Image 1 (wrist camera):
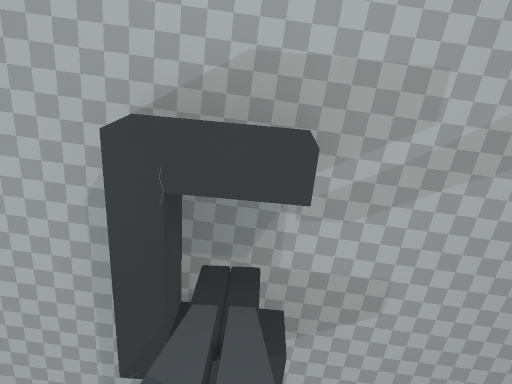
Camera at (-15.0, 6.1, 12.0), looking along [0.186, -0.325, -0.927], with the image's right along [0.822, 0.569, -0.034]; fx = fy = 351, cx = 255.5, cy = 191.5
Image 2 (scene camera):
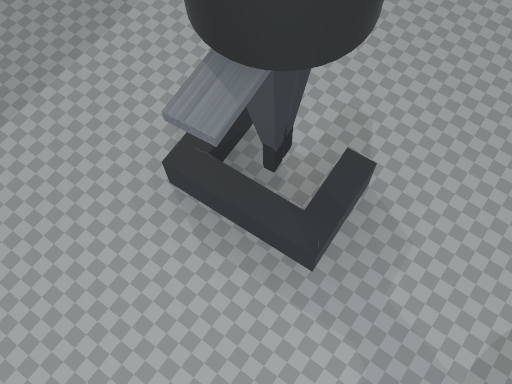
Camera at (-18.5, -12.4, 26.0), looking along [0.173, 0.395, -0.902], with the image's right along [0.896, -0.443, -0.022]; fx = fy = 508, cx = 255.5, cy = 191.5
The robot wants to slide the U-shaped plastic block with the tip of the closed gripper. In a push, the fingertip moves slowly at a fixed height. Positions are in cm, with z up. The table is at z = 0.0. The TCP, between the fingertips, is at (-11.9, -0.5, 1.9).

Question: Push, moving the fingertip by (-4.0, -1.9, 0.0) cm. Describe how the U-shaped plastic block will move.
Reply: It slides along with almost no turn.
